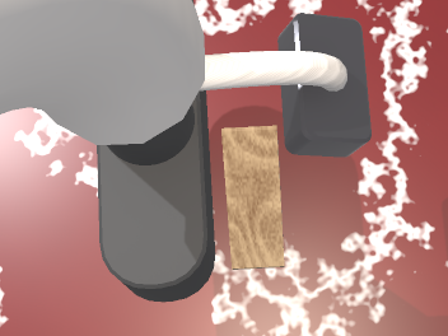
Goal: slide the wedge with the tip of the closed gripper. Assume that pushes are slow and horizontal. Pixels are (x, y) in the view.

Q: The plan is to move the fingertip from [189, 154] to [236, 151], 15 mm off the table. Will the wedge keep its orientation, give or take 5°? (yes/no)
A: no
